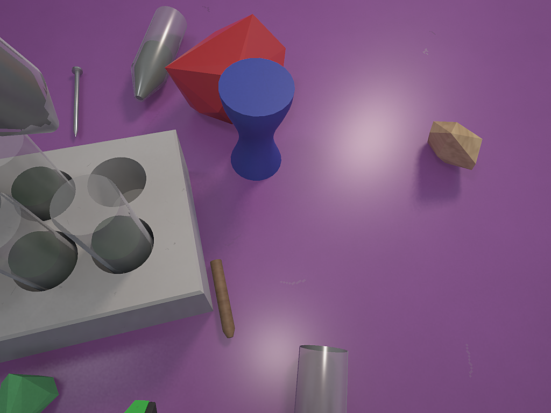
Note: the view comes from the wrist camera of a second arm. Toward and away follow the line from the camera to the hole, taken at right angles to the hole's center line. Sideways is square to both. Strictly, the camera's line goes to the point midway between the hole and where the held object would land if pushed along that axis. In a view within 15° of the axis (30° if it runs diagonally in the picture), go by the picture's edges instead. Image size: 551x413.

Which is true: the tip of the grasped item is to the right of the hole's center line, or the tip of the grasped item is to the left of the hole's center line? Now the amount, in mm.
5.5 mm left
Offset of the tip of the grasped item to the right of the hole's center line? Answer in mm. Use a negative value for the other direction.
-5.5
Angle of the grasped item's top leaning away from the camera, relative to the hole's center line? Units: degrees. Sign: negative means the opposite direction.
-11
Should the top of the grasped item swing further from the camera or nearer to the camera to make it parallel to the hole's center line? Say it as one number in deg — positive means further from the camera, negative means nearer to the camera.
11
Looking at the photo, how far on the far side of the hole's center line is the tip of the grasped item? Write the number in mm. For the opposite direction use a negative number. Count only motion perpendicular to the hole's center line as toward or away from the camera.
-4.1
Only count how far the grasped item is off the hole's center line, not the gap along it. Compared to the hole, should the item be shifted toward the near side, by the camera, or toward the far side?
Toward the far side, 4.1 mm.
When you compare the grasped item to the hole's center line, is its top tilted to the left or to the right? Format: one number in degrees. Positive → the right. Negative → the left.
-13
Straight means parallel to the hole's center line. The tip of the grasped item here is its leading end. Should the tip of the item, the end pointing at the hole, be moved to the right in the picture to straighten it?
No
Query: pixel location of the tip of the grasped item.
(50, 124)
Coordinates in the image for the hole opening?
(117, 181)
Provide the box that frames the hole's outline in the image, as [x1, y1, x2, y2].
[87, 157, 146, 206]
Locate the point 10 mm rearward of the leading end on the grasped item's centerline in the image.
(21, 106)
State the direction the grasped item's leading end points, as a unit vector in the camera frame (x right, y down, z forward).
[0.01, 0.16, 0.99]
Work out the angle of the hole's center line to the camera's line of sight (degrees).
35
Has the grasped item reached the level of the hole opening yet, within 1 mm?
No
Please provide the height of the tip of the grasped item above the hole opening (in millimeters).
39.1
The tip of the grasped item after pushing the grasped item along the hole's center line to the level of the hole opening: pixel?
(108, 198)
